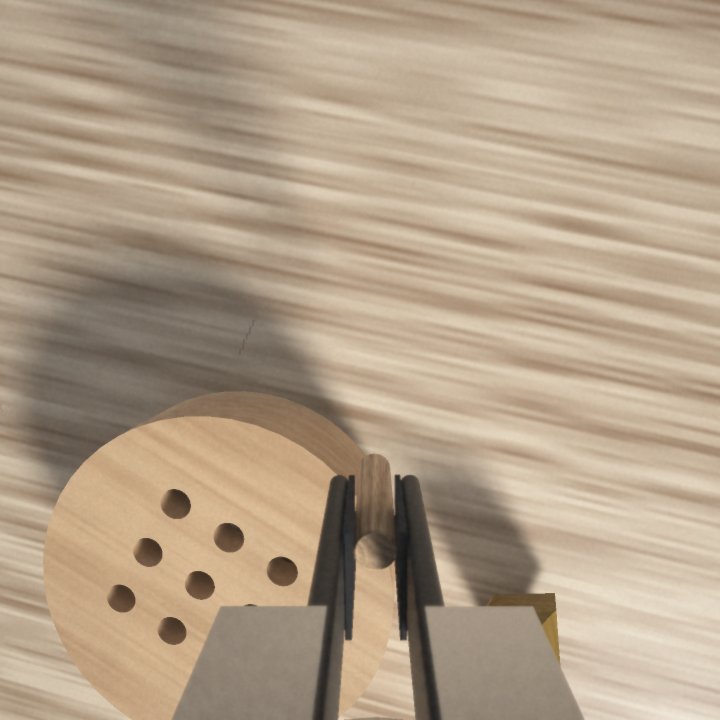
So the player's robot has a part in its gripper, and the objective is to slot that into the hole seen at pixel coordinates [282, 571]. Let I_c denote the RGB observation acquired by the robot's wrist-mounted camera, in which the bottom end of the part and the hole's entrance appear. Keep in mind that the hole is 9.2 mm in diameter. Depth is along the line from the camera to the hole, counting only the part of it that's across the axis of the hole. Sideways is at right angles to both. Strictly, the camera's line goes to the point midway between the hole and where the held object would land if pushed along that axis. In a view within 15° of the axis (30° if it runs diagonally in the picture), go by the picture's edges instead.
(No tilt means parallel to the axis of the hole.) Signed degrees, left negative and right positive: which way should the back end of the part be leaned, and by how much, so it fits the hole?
-5.4°

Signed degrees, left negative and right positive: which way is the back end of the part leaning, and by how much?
+5.4°

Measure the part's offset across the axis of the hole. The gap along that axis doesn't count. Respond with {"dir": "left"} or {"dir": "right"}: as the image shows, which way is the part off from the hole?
{"dir": "right"}

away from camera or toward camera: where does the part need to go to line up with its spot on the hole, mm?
away from camera, 40.7 mm
